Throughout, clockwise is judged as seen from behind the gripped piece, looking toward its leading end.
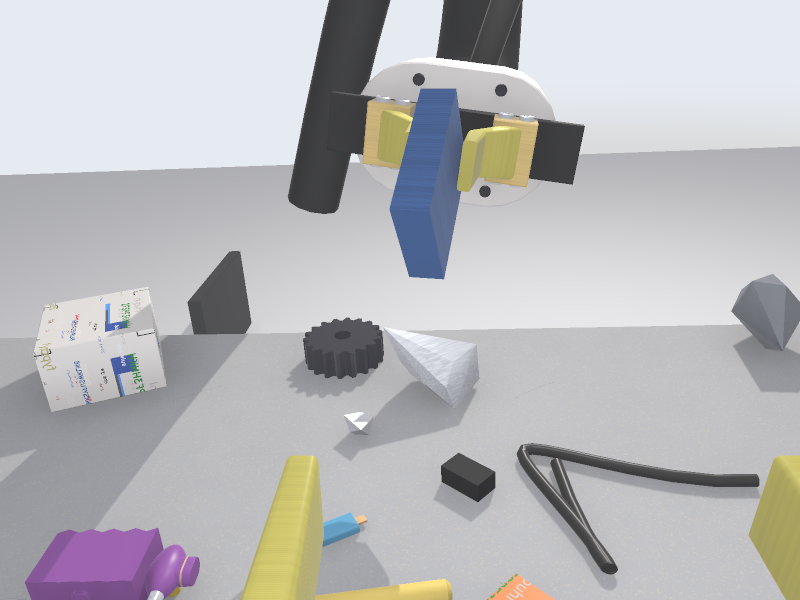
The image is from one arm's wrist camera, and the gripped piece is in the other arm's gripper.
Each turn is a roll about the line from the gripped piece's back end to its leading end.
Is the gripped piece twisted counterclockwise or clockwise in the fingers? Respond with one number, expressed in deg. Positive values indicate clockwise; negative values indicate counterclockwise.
+9.8

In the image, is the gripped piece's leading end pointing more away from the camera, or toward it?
Toward
